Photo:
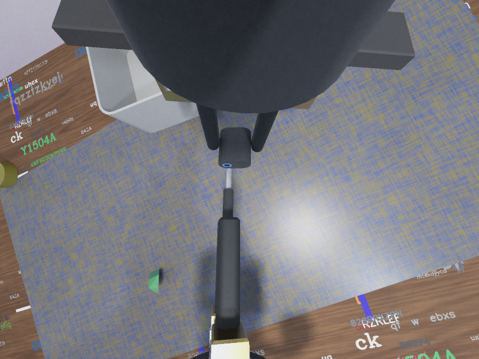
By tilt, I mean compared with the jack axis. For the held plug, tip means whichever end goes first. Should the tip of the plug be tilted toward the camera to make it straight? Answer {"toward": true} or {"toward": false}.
{"toward": true}
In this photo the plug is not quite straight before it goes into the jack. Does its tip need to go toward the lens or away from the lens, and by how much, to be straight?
Toward the lens, 11.3°
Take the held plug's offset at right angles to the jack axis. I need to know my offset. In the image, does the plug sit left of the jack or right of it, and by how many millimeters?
Right of it, 1.6 mm
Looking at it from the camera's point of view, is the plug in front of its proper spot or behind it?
behind
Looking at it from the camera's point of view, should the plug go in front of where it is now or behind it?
front
